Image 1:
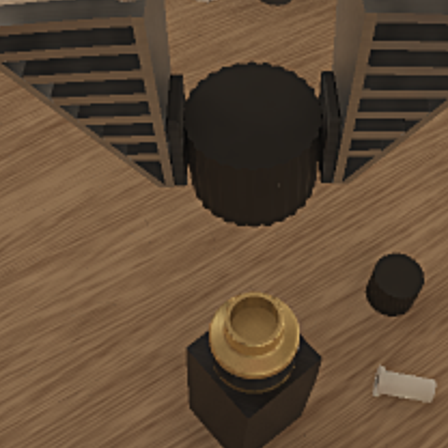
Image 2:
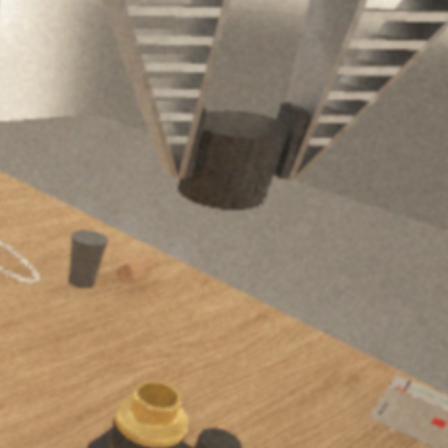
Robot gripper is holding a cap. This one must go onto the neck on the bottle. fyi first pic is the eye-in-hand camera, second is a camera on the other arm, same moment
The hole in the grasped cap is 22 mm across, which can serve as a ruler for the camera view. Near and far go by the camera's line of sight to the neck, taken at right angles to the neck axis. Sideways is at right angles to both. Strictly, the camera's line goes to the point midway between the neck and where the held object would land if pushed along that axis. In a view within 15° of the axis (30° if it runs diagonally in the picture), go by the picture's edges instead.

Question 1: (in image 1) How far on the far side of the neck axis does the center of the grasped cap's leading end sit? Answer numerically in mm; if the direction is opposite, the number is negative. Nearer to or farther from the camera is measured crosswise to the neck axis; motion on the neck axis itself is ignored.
-6
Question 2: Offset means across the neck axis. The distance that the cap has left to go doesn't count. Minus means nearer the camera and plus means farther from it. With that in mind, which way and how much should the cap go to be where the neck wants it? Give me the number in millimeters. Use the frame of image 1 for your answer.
+6 mm
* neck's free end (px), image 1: (254, 318)
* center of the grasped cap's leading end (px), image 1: (253, 173)
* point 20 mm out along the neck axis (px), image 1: (254, 292)
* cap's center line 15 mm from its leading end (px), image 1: (252, 129)
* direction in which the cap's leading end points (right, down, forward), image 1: [0.04, 0.50, 0.87]
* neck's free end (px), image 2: (157, 394)
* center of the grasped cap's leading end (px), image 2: (220, 192)
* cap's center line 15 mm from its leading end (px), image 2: (234, 142)
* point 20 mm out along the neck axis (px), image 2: (168, 358)
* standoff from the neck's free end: 90 mm
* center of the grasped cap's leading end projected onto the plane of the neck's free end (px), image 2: (159, 403)
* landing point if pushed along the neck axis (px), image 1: (252, 334)
